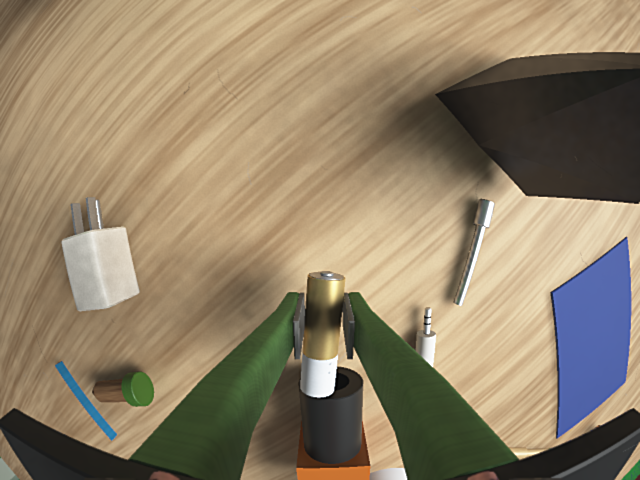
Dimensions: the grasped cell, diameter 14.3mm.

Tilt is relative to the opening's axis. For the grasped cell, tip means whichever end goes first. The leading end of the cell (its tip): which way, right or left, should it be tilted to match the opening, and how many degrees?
Right, 6.3°
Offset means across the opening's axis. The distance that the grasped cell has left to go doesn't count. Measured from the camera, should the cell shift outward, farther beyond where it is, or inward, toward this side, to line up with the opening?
Outward
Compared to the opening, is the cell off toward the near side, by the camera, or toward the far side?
Toward the near side, 10 mm.
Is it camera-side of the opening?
Yes.
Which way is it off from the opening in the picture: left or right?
Left
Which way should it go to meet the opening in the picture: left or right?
Right
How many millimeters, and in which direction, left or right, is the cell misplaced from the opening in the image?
6 mm, left
